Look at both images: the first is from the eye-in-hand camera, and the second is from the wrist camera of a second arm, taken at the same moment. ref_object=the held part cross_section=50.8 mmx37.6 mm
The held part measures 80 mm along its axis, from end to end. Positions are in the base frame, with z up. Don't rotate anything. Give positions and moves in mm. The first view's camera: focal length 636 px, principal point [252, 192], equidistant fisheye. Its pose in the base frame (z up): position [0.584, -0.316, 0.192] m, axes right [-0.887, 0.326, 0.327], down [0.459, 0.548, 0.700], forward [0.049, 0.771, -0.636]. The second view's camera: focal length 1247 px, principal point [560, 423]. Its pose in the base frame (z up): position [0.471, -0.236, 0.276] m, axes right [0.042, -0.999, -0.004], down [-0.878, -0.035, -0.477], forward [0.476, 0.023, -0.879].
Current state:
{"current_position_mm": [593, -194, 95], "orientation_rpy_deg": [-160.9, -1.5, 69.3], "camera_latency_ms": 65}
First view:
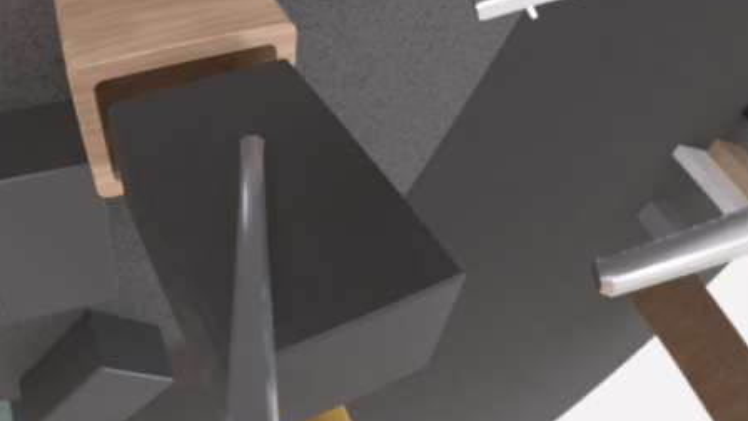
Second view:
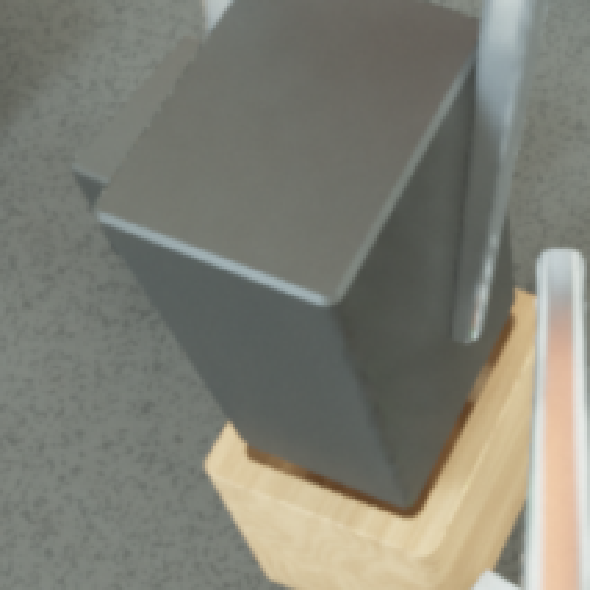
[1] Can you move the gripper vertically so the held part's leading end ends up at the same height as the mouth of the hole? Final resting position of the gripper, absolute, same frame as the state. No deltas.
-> [593, -194, 86]
